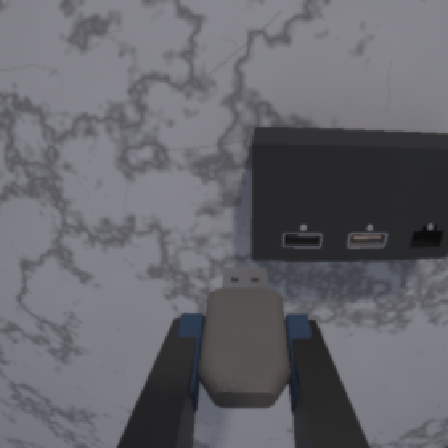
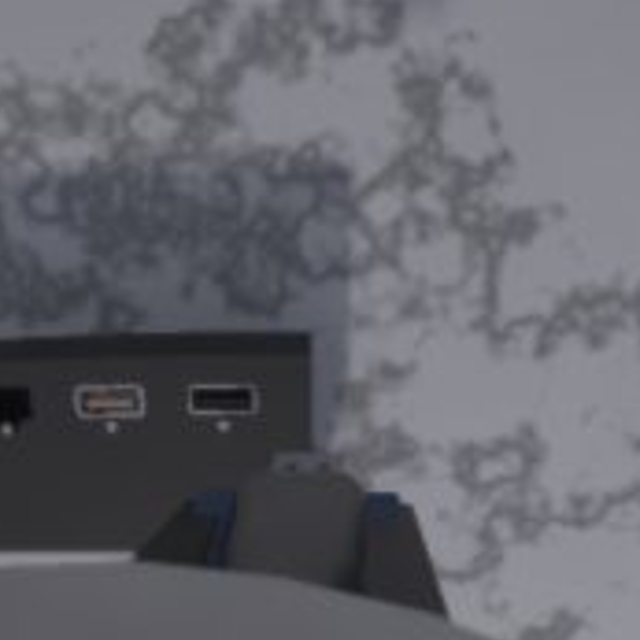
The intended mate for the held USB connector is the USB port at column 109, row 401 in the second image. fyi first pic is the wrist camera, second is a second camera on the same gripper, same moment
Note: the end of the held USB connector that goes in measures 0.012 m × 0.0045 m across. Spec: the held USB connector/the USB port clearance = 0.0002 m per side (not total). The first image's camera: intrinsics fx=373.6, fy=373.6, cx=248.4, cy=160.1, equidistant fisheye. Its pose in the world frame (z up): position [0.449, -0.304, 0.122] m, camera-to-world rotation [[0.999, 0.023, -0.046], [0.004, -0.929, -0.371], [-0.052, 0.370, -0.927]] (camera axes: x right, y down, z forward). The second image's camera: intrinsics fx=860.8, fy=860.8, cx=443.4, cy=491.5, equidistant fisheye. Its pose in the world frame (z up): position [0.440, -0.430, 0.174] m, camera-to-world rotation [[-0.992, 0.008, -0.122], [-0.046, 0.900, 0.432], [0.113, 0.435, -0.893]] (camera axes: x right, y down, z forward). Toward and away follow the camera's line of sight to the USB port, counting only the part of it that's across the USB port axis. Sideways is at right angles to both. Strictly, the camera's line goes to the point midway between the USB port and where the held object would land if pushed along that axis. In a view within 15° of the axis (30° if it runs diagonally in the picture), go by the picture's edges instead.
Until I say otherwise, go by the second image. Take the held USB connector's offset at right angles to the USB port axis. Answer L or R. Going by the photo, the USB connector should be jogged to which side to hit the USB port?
L
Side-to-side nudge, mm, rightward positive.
-39 mm
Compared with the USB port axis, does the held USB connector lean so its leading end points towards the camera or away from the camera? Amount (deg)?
3° towards
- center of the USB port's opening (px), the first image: (367, 240)
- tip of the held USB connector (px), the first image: (245, 273)
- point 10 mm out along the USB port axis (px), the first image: (374, 257)
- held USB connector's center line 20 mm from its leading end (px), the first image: (244, 323)
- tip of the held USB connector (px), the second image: (310, 464)
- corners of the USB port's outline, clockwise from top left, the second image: (78, 390), (138, 388), (140, 412), (80, 413)
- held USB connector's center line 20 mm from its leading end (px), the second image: (300, 522)
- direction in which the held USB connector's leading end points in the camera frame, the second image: [-0.06, -0.46, 0.89]
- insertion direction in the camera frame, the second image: [-0.11, -0.43, 0.89]
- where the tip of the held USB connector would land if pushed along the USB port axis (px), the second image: (314, 416)
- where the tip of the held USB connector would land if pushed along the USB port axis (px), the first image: (249, 230)
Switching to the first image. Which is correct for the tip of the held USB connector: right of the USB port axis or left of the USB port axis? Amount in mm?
39 mm left
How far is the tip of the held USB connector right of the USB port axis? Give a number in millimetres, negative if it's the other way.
-39
